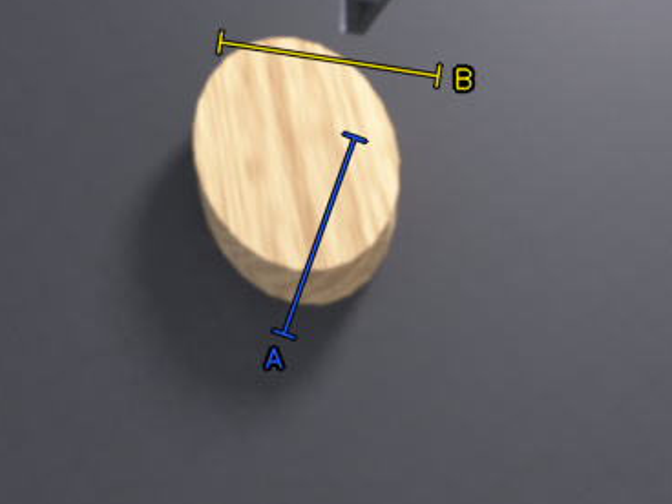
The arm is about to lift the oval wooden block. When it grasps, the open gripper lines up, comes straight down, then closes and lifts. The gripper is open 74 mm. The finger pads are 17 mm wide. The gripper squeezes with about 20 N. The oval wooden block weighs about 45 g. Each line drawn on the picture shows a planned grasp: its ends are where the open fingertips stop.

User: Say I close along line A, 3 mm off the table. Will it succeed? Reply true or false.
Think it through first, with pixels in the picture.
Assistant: Open fingertips: (283, 334) and (354, 137)
Way in: a finger hits the oval wooden block at (330, 100).
Answer: false
